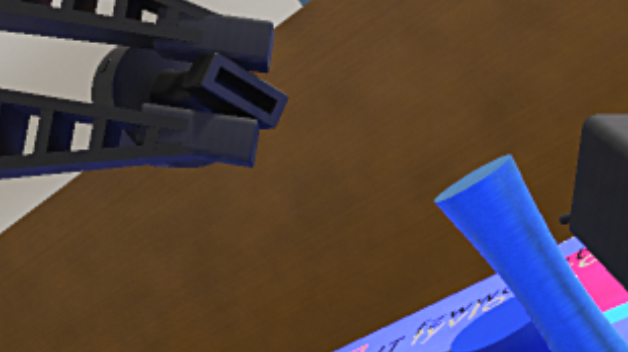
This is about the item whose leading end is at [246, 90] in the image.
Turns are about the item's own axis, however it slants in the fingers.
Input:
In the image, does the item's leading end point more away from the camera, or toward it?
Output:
Toward
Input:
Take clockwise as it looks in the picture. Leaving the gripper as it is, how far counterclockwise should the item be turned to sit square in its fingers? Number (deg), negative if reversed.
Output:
17
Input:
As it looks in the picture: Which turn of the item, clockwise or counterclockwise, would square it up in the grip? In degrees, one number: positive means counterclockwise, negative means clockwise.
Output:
17
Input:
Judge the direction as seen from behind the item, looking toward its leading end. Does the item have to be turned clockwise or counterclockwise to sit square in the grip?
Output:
Clockwise
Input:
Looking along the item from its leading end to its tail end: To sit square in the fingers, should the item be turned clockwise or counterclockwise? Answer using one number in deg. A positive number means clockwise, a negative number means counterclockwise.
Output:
-17
